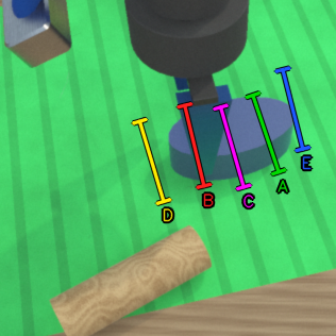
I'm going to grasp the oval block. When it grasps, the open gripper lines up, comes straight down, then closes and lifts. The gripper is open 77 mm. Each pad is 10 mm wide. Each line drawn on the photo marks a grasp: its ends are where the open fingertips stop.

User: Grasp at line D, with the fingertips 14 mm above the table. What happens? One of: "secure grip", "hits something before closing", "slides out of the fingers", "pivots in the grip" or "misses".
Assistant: misses
